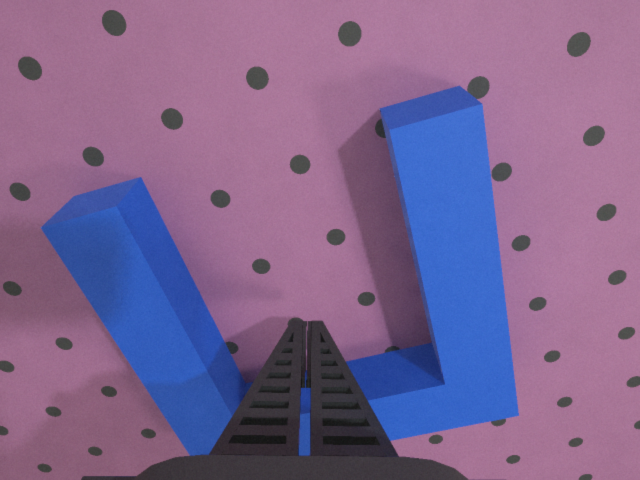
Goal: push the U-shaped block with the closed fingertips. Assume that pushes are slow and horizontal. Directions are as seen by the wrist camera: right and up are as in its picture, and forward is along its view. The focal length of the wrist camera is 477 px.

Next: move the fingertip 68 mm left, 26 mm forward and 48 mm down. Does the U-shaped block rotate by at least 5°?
Yes

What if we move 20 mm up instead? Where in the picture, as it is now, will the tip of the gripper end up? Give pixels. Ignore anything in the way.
(307, 265)

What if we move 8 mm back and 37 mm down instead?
(306, 444)

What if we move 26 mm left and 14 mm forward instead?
(236, 318)
